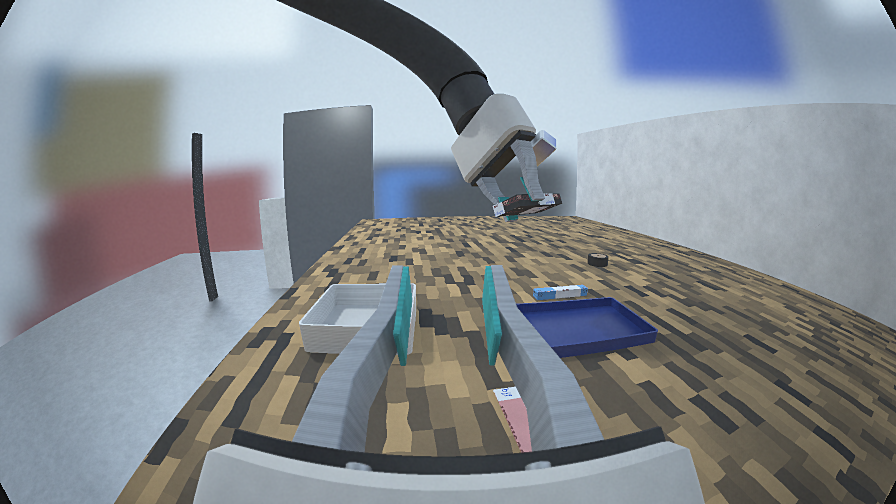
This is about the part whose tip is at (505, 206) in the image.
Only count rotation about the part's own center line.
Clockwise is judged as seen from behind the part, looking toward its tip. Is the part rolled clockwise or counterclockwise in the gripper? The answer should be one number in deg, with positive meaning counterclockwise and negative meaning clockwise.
12

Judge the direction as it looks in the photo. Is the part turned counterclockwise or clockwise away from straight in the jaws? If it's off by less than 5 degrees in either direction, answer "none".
clockwise

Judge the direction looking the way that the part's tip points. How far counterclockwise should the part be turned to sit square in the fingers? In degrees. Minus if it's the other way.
-12
